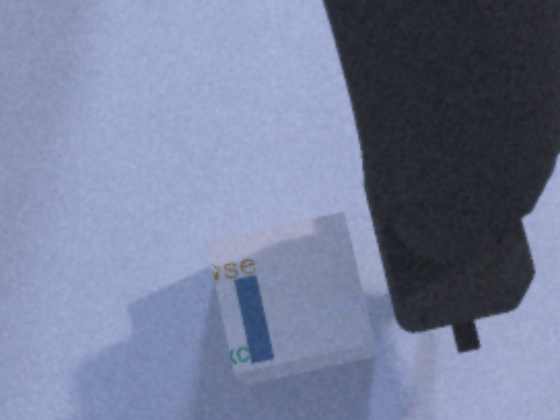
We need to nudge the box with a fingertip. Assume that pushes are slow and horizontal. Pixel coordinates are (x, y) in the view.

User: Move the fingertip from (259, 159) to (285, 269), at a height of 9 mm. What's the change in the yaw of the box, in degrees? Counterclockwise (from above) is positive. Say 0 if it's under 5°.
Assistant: 0

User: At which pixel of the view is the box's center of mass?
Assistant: (293, 300)
